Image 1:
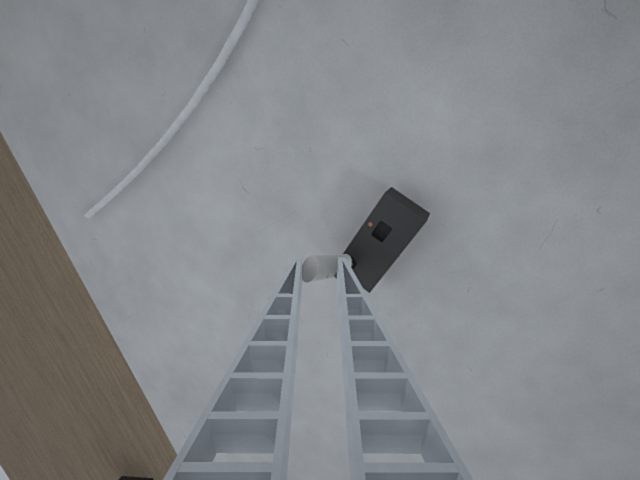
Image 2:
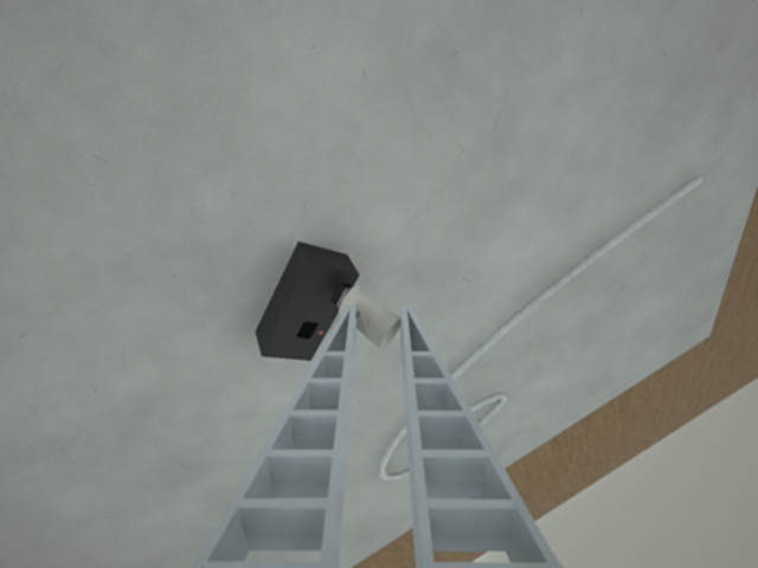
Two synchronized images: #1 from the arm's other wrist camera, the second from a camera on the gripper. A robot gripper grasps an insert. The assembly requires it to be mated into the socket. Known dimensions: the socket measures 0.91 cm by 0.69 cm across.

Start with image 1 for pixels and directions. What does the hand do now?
Tilt the insert's back end 25.4° right and 11.9° down in the image, pivoting on its tip. Twist it 2.0° counterclockwise, as seen from its back end. Move the insert 14 mm right and 19 mm up in the image. Then push it straight in.
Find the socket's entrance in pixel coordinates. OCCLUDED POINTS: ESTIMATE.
(381, 231)
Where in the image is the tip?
(350, 265)
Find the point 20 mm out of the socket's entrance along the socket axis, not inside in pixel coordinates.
(370, 244)
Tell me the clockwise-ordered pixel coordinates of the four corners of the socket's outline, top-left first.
(380, 220), (392, 228), (381, 243), (370, 234)
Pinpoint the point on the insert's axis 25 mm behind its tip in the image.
(313, 268)
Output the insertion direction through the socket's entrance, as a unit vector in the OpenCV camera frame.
[0.38, -0.30, 0.87]
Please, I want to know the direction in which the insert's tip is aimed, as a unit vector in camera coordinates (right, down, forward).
[0.73, -0.01, 0.68]
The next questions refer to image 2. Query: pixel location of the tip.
(339, 291)
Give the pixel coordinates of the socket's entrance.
(307, 330)
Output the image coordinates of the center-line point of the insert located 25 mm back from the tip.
(385, 330)
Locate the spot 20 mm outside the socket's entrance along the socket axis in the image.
(320, 365)
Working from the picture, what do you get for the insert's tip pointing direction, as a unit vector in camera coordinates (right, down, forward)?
[-0.73, -0.57, 0.37]
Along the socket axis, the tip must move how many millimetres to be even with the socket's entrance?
3 mm
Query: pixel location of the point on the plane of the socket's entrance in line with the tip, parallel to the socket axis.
(337, 287)
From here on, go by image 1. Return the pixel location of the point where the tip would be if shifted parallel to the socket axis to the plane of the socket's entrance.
(351, 263)
